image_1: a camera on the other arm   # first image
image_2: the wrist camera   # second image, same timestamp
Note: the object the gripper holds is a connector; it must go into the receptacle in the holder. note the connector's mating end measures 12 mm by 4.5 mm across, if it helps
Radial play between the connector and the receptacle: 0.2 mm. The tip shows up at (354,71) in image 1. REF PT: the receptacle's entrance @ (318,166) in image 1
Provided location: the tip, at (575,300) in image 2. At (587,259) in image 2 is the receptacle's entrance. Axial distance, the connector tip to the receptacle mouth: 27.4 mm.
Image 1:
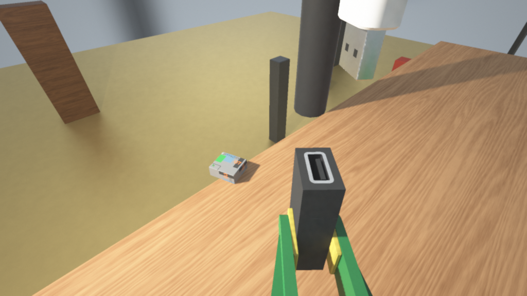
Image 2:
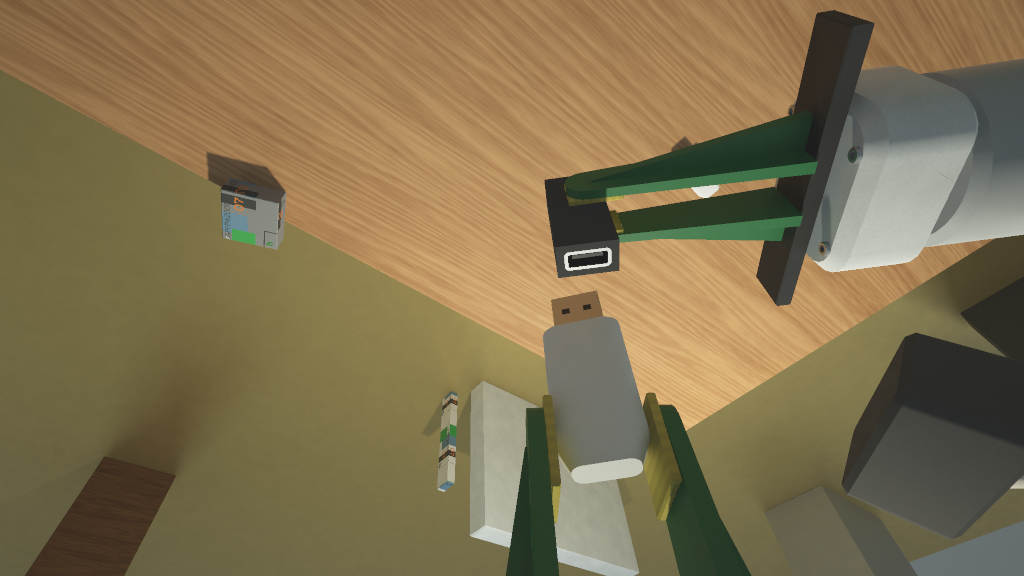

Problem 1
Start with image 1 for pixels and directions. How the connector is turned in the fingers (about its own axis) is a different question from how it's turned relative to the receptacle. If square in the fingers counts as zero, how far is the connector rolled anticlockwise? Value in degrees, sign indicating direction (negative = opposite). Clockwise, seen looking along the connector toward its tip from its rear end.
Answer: 14

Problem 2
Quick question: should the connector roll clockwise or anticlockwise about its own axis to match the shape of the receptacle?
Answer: clockwise

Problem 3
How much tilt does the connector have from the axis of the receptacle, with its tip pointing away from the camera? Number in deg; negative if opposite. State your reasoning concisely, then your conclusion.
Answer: If it were straight, the connector would be seen about 71° from end-on
It's seen about 71° from end-on
Its rear end leans 71 - 71 = 0°
Final answer: 0

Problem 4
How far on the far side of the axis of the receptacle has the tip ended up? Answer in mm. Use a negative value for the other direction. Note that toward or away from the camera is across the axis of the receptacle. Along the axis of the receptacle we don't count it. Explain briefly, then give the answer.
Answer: Image 1: tip at (354,71), receptacle at (318,166)
Image 2: tip at (575,300), receptacle at (587,259)
Let g be the gap along the axis, d the offset away from image 1's camera, and s the offset to the right in image 1
s ≈ 4.8 mm
In image 1 it looks 26.6 mm out along the axis: 0.76 g + 0.65 d - 0.03 s = 26.6
In image 2 it looks -5.7 mm across the axis (right is positive): -0.88 d + 0.47 s = -5.7
Solving: g = 27.5 mm, d = 9.0 mm
Final answer: 9.0

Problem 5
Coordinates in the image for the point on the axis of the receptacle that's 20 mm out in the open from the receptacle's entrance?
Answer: (327,109)

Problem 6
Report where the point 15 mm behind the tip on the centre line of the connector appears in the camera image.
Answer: (368,7)

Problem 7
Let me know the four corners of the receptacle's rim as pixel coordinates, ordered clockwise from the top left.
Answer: (307,154), (321,154), (330,180), (313,180)

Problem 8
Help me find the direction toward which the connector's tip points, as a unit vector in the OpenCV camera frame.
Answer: [0.00, 0.80, 0.61]

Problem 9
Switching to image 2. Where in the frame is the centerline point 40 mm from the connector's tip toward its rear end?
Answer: (600,434)

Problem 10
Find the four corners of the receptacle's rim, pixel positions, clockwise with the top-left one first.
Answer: (567,255), (607,250), (607,263), (568,267)

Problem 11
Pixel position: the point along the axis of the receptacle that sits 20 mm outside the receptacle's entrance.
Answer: (598,300)

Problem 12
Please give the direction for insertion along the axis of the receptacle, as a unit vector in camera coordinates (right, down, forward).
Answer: [-0.02, -0.63, 0.78]

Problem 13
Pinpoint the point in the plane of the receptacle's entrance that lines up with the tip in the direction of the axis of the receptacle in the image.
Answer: (563,242)

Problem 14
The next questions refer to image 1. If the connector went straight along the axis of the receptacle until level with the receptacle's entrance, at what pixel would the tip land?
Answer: (336,152)
